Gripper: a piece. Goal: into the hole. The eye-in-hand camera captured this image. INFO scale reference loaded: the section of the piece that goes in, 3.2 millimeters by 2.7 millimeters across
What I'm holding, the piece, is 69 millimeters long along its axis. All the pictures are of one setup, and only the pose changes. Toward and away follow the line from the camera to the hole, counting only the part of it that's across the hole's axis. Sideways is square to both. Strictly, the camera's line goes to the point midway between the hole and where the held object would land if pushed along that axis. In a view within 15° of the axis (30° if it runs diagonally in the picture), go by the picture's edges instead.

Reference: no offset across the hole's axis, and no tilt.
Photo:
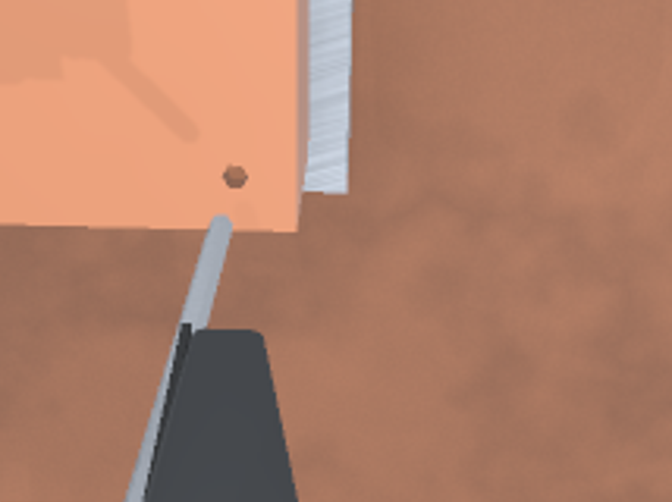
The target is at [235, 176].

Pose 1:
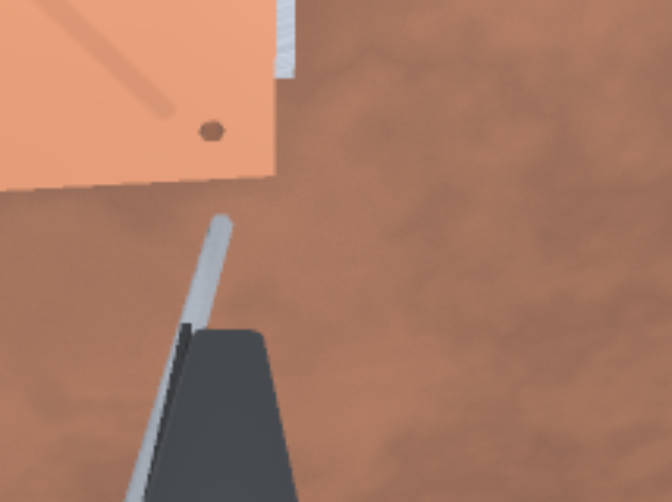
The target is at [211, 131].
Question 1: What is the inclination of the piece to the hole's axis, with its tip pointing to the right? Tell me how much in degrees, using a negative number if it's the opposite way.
+9
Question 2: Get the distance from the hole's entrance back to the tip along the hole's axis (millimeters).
16.7 mm

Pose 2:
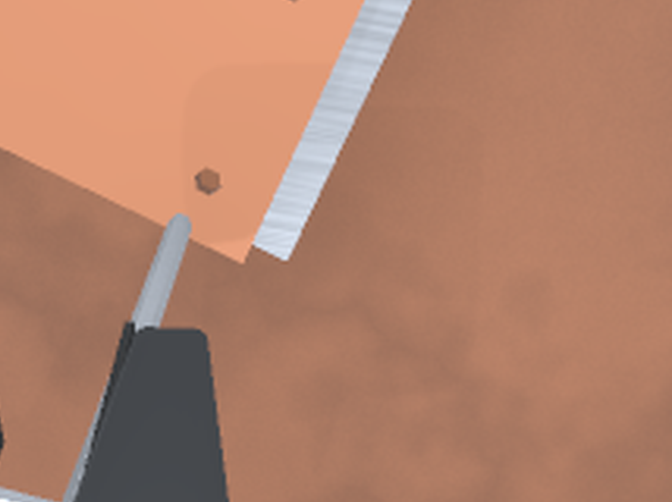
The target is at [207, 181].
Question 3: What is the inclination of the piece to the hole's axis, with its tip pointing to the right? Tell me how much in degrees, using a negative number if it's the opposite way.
-1
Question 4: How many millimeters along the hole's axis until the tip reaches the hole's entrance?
Can't tell exactly from nearly end-on: about 0 to 15 mm. A look from the side would settle it.

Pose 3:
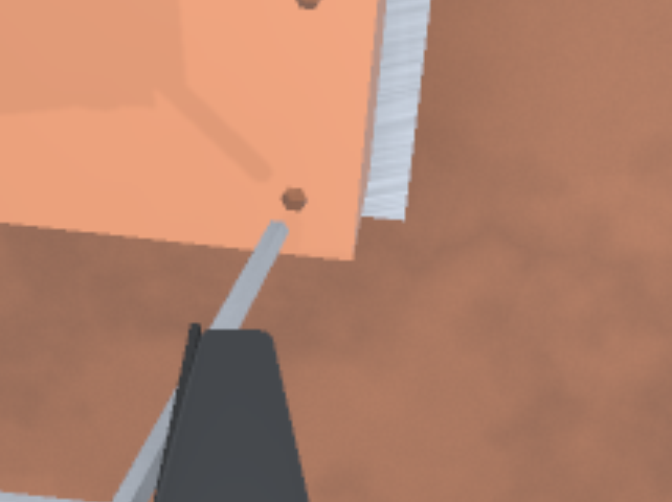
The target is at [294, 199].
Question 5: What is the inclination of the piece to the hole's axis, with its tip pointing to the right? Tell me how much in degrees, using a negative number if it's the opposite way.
+4
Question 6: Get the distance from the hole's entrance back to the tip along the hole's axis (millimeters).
10.4 mm

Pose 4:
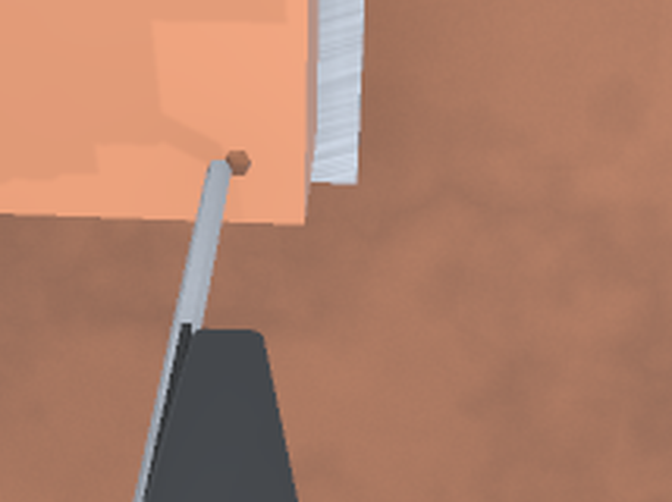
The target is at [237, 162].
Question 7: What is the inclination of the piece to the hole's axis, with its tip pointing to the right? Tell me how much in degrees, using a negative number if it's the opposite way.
-3
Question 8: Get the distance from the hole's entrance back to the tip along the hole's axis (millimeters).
2.8 mm

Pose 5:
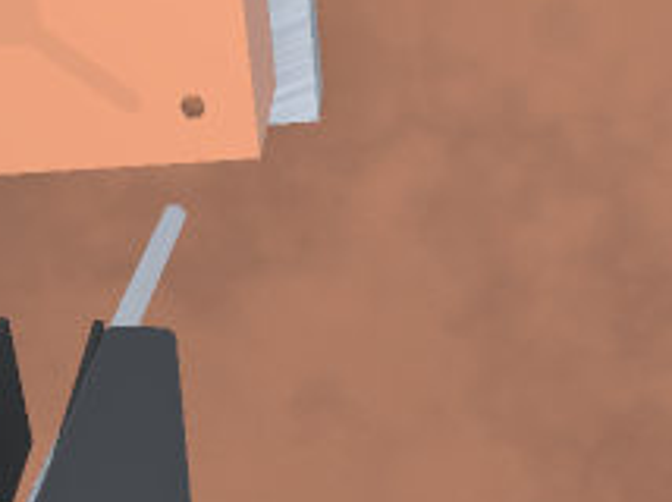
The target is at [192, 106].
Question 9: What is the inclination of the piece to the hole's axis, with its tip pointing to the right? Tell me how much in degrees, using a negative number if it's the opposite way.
+2
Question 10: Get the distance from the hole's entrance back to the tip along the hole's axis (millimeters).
22.4 mm

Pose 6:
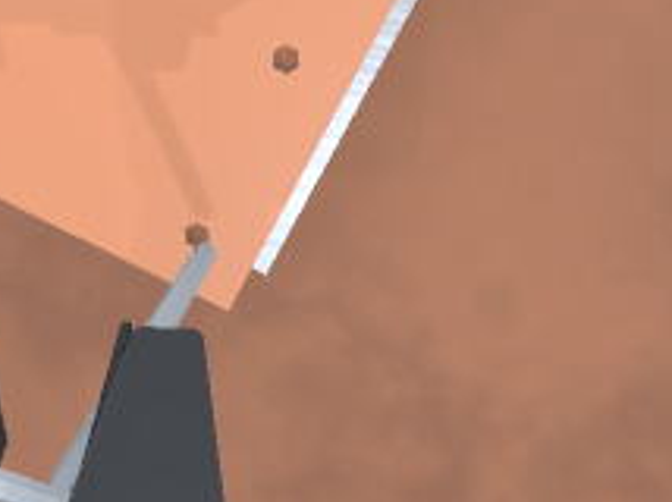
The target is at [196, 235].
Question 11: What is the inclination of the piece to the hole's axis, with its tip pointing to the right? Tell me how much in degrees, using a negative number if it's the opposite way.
+5
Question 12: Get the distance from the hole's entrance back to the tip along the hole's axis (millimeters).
6.9 mm

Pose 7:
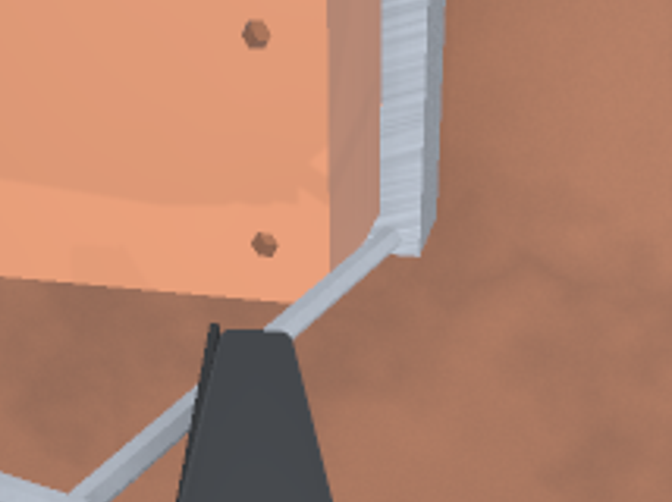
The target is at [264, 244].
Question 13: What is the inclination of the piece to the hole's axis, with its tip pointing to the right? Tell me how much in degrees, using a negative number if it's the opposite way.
+12
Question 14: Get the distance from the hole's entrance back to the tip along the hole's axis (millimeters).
0.5 mm
